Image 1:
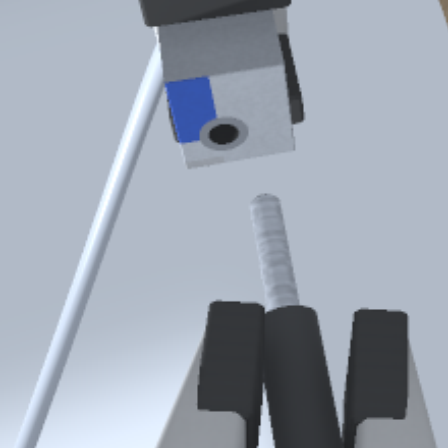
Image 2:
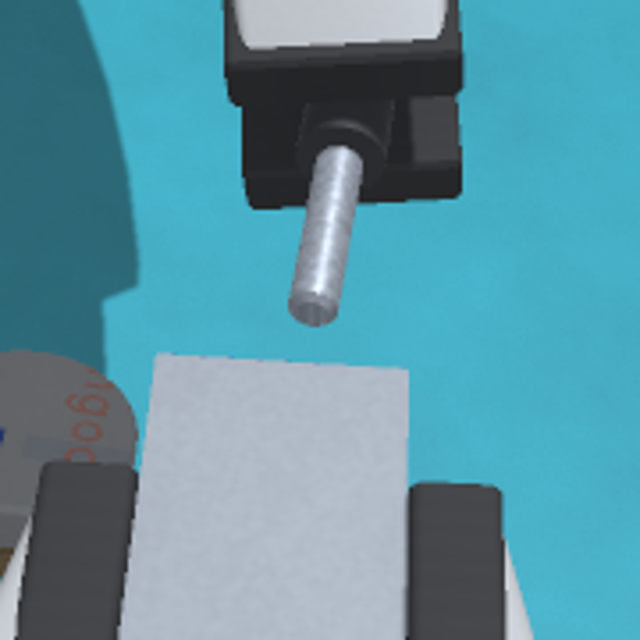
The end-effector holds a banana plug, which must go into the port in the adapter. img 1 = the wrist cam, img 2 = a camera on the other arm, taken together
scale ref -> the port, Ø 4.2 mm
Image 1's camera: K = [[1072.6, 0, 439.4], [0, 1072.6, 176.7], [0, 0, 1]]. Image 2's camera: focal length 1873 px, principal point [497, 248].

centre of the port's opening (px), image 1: [223, 134]
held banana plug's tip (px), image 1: [264, 200]
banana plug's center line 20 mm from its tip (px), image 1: [288, 335]
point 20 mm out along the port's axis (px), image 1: [242, 248]
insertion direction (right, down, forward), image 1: [-0.24, -0.75, 0.61]
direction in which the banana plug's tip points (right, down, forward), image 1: [-0.24, -0.81, 0.54]
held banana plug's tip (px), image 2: [311, 314]
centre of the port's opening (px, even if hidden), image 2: [315, 417]
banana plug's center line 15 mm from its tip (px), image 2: [336, 183]
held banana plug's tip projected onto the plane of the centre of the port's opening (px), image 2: [304, 449]
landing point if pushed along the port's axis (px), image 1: [250, 126]
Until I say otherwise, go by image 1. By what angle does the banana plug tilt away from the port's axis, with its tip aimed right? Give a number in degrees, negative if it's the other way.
0
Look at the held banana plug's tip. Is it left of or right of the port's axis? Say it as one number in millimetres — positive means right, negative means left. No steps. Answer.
3.8
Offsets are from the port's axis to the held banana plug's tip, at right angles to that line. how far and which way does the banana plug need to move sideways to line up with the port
3.8 mm left
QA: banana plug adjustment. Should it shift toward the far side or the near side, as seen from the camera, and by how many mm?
Far side, 0.7 mm
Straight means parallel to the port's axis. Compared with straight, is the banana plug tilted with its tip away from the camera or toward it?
It's tilted with its tip toward the camera.
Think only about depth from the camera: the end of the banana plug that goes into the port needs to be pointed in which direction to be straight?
Away from the camera
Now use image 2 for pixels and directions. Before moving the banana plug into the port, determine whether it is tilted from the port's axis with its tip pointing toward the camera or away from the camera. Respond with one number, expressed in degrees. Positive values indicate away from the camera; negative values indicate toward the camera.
0
